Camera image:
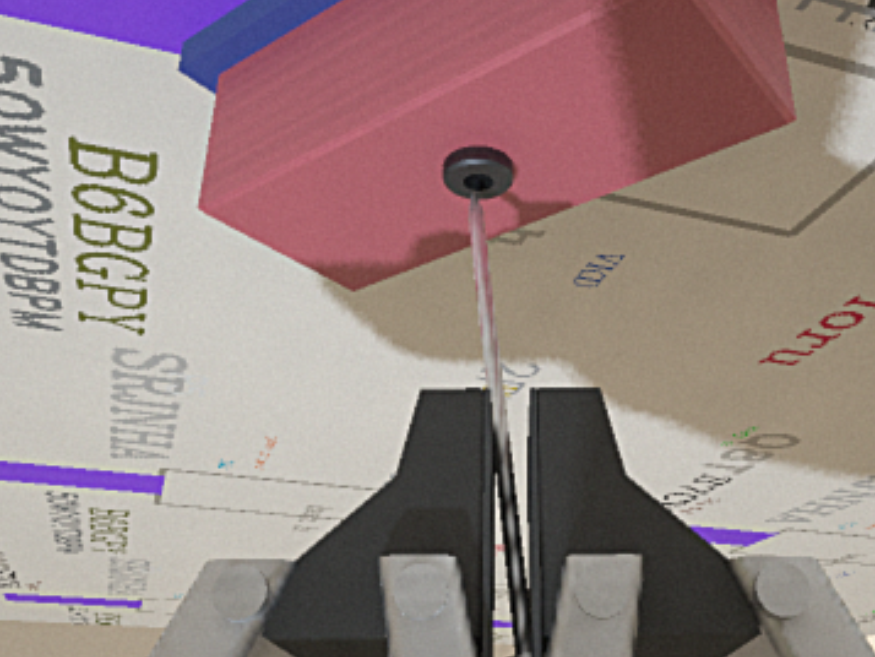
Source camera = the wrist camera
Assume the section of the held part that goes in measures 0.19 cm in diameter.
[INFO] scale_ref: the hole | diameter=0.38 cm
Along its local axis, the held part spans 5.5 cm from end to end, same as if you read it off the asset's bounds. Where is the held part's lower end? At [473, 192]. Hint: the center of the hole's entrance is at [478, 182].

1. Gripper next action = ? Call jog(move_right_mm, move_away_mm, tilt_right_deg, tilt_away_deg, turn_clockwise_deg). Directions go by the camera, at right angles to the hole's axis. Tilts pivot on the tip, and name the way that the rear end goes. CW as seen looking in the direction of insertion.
jog(0.6, -0.1, -6, 5, 0)

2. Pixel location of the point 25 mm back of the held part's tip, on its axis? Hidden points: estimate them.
[493, 374]

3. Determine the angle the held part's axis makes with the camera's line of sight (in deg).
52

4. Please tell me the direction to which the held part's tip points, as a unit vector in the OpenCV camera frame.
[-0.11, -0.85, 0.52]

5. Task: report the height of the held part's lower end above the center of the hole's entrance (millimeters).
1.3

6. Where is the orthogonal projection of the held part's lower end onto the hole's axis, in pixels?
[478, 191]

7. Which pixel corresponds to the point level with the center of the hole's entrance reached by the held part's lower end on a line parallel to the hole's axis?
[473, 182]

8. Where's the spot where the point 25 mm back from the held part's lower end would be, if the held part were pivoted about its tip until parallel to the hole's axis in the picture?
[470, 384]
